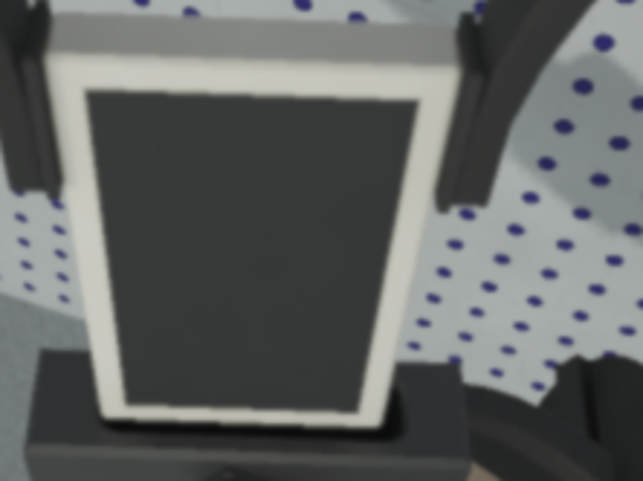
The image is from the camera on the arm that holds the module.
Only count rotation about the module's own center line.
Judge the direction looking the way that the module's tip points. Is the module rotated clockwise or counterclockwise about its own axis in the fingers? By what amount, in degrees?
0.0 deg
